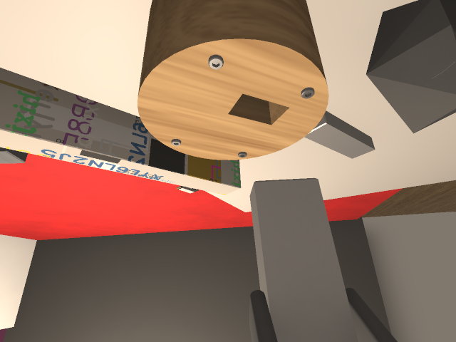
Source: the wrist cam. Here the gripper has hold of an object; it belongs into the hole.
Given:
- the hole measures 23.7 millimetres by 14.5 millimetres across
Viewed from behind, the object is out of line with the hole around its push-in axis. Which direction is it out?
Counterclockwise
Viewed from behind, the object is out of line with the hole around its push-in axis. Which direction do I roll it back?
Clockwise
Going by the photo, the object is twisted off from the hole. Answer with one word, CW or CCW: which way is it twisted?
CCW
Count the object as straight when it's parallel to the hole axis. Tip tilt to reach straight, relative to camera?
2° toward the camera.
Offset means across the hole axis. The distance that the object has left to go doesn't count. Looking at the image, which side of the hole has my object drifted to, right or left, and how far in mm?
Right, 6 mm
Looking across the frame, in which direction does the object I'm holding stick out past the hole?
To the right.
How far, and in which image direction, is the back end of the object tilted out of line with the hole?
2° to the right
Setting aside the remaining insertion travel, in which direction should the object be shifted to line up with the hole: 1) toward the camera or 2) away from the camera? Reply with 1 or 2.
2
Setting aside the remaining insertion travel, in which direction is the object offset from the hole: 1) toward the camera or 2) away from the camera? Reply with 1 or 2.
1
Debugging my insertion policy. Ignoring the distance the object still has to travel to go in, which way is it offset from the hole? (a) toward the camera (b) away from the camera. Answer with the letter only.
a
